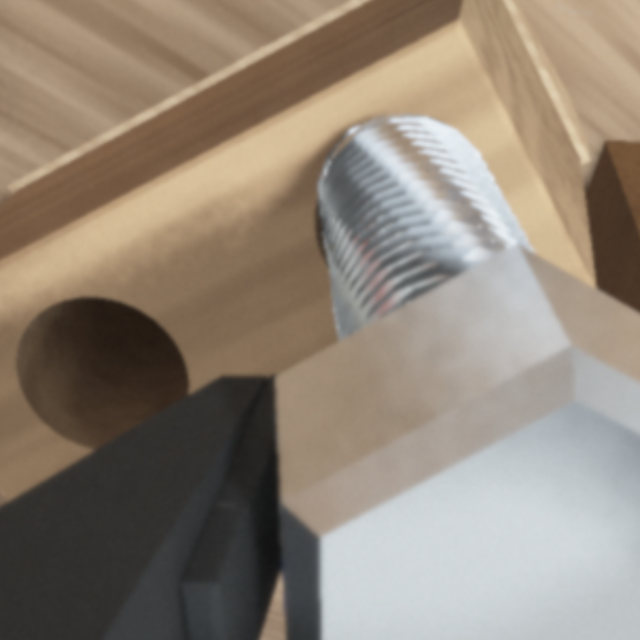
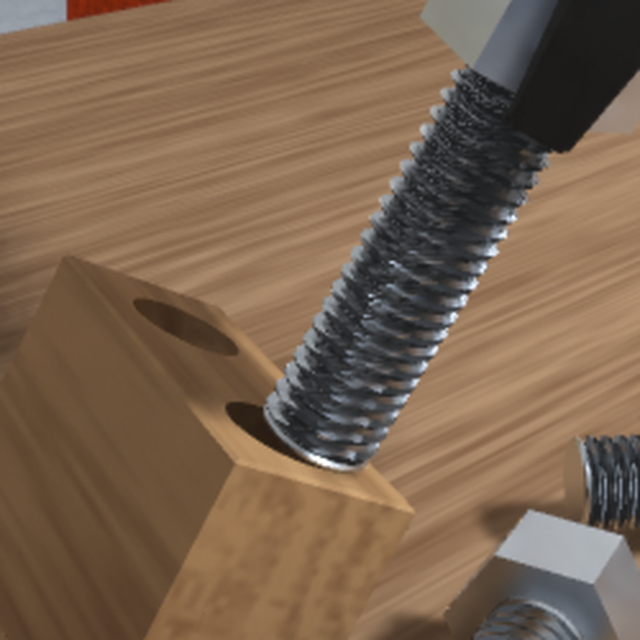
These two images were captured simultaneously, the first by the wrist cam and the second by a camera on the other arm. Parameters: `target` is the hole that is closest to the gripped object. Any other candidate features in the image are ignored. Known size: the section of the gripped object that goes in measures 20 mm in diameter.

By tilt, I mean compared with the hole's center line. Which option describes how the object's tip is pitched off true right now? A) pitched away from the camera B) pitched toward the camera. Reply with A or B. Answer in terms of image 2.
A
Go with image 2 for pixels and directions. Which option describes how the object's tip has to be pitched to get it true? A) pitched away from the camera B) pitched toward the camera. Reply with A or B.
B
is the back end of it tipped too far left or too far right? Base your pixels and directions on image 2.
right
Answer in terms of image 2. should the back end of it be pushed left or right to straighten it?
left
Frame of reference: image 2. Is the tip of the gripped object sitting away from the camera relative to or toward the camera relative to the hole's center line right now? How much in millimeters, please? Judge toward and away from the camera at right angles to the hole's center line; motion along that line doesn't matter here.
Away, 0.5 mm
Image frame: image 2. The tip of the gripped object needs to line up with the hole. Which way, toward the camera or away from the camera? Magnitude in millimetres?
Toward, 0.5 mm
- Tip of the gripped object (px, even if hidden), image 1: [404, 195]
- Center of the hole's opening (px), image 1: [405, 227]
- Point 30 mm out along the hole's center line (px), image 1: [381, 331]
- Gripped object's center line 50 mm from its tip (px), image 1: [466, 379]
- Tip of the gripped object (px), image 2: [314, 437]
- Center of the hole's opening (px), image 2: [284, 435]
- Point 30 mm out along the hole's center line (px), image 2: [370, 272]
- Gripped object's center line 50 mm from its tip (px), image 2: [466, 177]
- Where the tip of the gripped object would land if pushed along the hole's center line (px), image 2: [309, 447]
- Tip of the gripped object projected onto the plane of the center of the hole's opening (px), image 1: [405, 190]
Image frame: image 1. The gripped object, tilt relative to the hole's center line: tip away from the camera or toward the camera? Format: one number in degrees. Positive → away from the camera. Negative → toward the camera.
3.3
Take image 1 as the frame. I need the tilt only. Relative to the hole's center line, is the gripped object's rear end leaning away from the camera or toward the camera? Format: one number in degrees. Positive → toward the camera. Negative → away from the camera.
3.3
